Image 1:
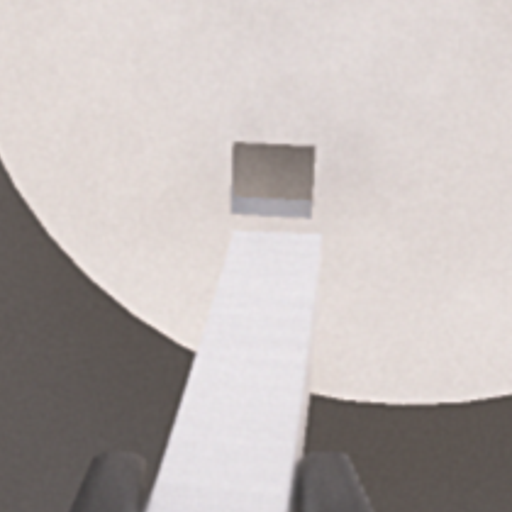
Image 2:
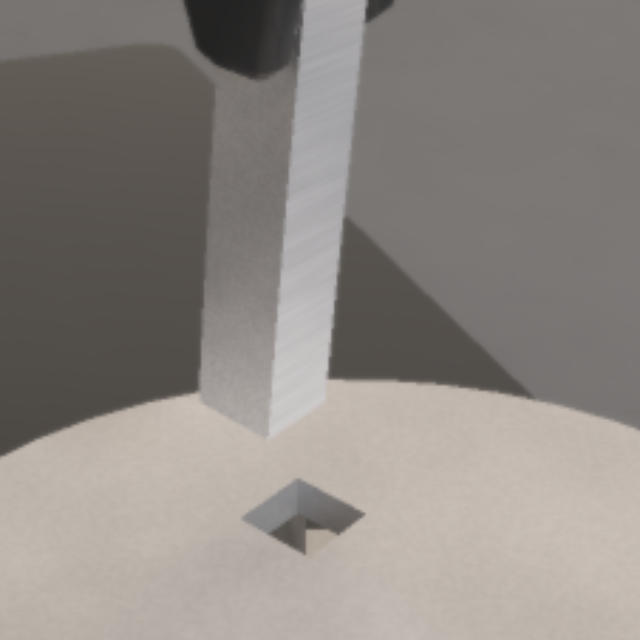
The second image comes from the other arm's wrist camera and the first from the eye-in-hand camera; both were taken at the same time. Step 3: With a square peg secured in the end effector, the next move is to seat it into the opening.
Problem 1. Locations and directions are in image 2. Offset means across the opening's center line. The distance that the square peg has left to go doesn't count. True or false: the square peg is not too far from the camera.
False
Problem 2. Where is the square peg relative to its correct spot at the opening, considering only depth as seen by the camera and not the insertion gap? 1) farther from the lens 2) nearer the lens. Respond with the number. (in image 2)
1
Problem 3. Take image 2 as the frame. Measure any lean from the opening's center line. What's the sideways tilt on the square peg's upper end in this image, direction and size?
Right, 3°
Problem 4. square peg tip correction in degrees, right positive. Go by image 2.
3
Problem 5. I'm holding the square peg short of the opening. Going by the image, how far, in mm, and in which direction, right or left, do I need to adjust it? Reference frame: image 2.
4.4 mm, right
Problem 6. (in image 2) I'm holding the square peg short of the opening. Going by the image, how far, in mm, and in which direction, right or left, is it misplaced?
4.4 mm, left
